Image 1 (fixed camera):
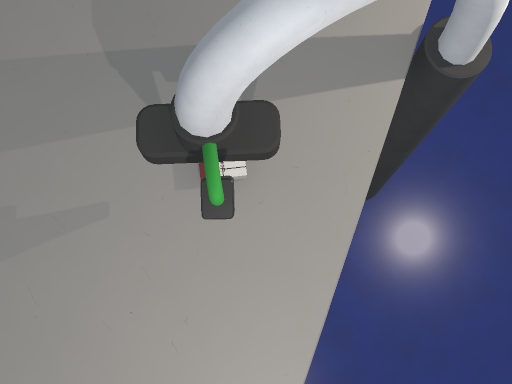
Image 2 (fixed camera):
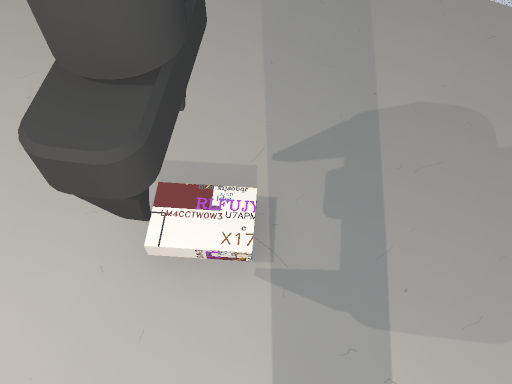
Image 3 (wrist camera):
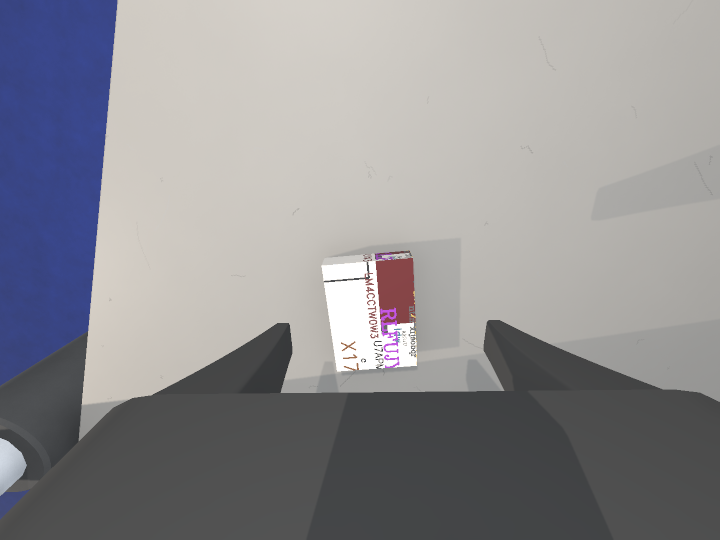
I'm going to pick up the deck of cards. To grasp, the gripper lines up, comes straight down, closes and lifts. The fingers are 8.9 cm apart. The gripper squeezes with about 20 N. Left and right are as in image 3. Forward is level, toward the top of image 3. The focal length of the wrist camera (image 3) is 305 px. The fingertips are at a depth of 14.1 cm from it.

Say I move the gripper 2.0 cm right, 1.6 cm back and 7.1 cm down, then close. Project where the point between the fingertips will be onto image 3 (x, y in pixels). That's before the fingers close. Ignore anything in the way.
(407, 300)

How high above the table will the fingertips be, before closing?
1.0 cm

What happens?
A finger hits the deck of cards on the way in.

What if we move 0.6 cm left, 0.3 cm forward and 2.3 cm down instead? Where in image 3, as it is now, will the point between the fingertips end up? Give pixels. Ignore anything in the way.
(373, 308)

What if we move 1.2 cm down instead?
(385, 323)

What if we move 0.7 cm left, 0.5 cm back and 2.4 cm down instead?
(370, 320)
